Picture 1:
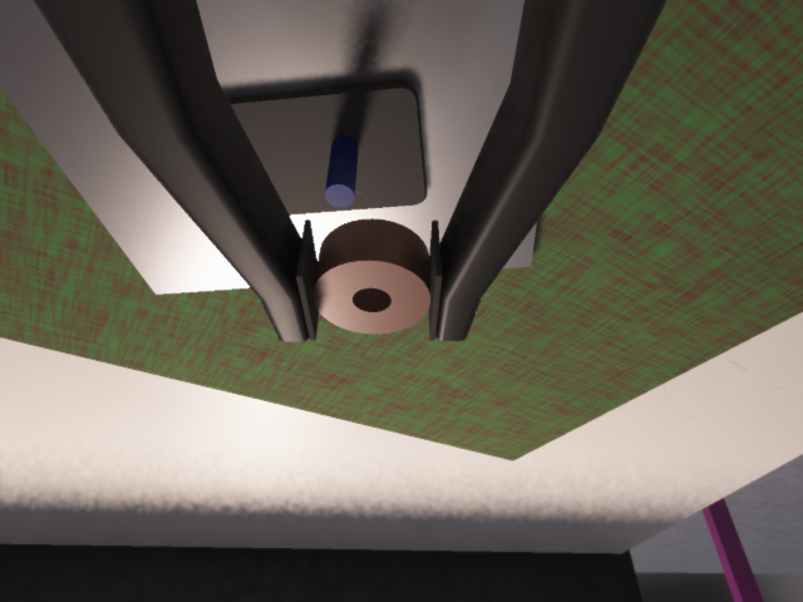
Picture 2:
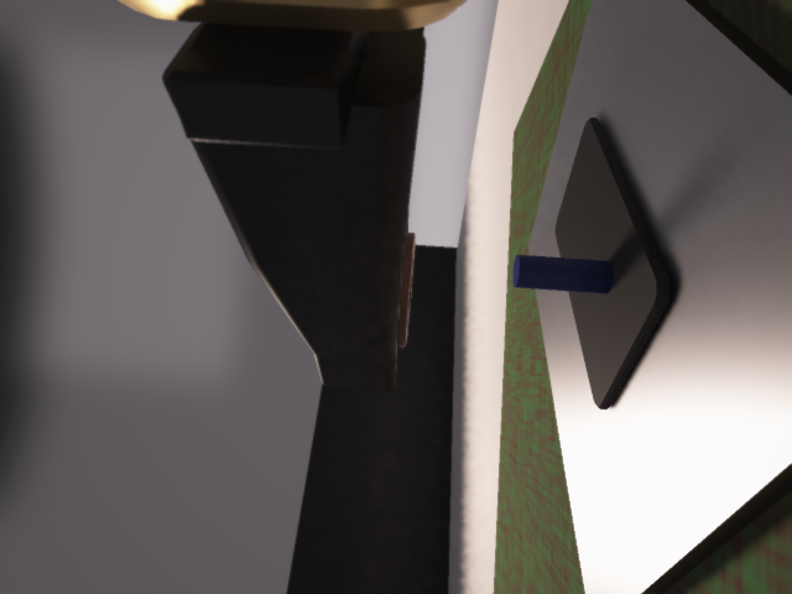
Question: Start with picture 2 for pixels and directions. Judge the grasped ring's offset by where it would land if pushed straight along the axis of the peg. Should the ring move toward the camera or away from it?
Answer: away
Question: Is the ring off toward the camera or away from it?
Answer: toward
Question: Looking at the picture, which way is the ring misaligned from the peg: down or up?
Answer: Down
